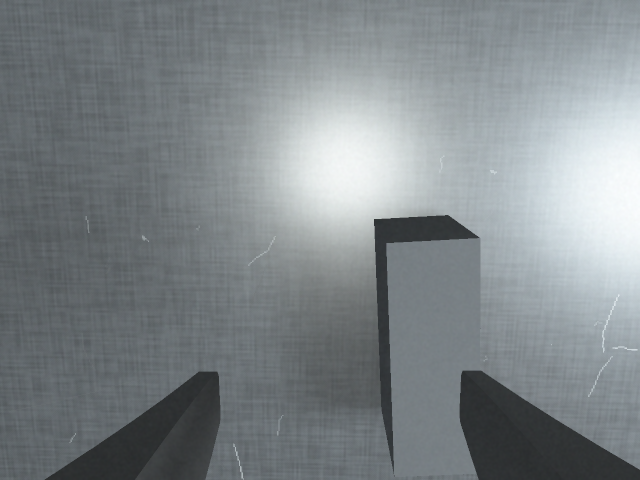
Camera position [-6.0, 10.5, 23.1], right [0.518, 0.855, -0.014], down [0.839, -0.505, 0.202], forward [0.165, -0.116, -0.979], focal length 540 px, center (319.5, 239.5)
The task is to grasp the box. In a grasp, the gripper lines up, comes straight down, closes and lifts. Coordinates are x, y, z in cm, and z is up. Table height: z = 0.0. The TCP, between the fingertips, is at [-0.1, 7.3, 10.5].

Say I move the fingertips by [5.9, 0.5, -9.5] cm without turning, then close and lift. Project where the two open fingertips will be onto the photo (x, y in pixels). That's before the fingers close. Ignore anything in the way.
[344, 391] and [482, 391]

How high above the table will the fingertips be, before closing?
0.9 cm

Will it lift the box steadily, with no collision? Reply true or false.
true
